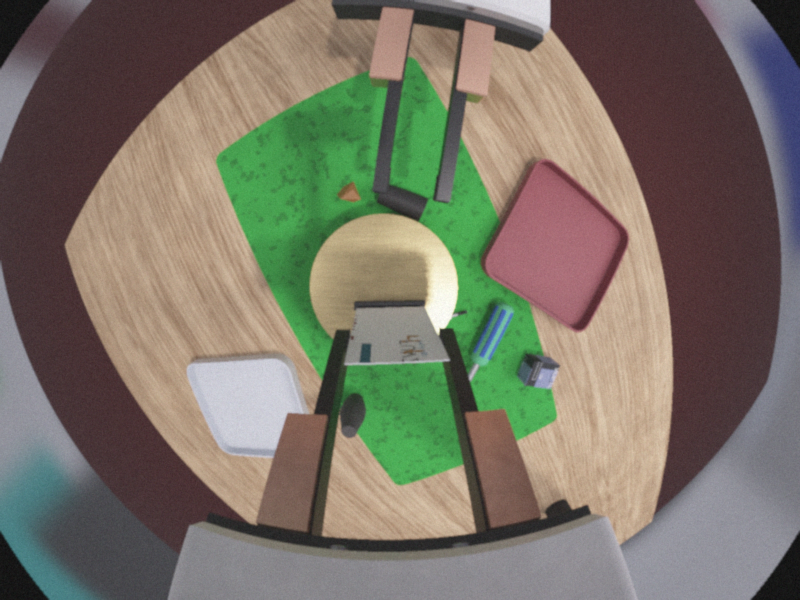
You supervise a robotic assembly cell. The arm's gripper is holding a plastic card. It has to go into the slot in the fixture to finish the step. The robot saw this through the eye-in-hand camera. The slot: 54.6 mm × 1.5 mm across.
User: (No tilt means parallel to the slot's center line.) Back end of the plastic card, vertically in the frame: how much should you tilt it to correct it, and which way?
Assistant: 4°, up
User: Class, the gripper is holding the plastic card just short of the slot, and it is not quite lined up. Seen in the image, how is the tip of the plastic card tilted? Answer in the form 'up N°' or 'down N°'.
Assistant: up 4°
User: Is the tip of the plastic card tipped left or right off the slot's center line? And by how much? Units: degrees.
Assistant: left, 3°
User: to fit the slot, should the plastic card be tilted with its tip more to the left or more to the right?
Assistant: right
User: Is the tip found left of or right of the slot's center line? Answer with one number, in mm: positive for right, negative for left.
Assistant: 1.2
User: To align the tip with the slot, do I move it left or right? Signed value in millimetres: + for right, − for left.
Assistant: -1.2
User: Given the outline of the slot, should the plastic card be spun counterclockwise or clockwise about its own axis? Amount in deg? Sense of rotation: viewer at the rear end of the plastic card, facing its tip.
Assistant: 0°
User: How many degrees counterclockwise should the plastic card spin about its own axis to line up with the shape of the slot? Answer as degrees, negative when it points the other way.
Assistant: 0
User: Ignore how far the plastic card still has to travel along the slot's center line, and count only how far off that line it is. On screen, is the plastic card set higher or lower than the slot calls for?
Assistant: higher
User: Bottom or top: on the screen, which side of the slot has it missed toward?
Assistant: top
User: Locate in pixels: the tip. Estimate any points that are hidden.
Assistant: [390, 308]
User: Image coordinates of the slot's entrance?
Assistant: [389, 306]
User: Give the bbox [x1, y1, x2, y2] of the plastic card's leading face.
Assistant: [358, 306, 423, 309]
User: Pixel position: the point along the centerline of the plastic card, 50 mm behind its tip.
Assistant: [394, 334]
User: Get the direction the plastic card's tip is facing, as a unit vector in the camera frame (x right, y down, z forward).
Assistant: [-0.07, -0.30, 0.95]
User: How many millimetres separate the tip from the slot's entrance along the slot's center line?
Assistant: Can't tell exactly from nearly end-on: roughly 0 to 23 mm. A look from the side would help.
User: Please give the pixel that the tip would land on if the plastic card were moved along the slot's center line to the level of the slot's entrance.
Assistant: [391, 303]
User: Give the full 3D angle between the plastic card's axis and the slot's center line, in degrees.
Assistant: 5°
